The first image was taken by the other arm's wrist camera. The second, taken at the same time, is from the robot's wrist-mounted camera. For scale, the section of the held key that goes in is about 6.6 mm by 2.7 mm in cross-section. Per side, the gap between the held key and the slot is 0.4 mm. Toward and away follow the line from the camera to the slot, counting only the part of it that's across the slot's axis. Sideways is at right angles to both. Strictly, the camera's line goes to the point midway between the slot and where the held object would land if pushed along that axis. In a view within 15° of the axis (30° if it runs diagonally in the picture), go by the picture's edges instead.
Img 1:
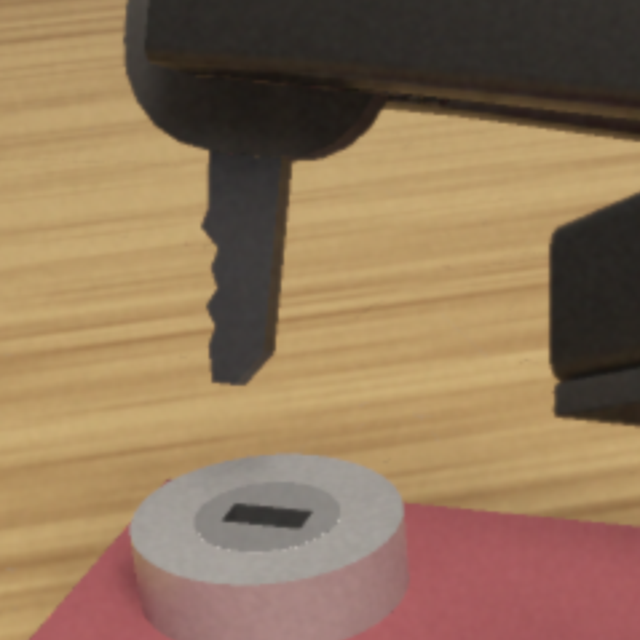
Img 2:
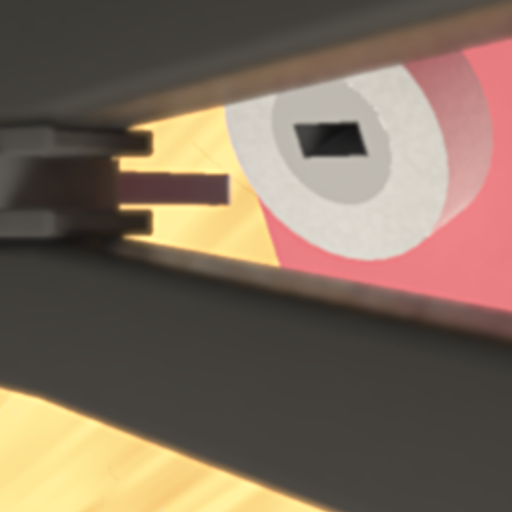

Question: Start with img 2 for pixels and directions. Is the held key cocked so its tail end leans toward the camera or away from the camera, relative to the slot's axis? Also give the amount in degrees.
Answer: toward, 13°
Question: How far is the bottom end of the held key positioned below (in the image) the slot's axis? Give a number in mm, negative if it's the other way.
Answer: -1.6
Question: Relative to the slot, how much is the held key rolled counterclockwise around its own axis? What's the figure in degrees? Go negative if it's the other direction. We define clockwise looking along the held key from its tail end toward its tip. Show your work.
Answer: Across its tip, its midline runs from (222, 174) to (222, 206)
Matched to the slot, that would run from (222, 174) to (222, 206)
So it's rolled about 0°
Final answer: 0
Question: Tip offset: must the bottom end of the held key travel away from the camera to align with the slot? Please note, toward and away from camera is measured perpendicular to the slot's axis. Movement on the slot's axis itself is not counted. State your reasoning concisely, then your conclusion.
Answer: Img 2: tip at (222, 190), slot at (330, 139)
Img 1: tip at (229, 384), slot at (267, 516)
Let g be the gap along the axis, d the offset away from img 2's camera, and s the offset downward in img 2
s ≈ -1.6 mm
In img 2 it looks 9.8 mm out along the axis: 0.7 g + 0.71 d = 9.8
In img 1 it looks -1.9 mm across the axis (right is positive): -1.0 d = -1.9
Solving: g = 12.1 mm, d = 1.9 mm
Final answer: no
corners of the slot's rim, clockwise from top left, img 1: (235, 503), (314, 511), (300, 530), (220, 521)
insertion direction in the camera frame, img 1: [0.03, 0.84, 0.54]
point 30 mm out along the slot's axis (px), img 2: (105, 294)
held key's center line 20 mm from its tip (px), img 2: (51, 187)
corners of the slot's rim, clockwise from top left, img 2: (292, 123), (358, 120), (369, 156), (303, 158)
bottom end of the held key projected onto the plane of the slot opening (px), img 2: (306, 133)
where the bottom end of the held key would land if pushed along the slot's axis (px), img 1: (244, 510)
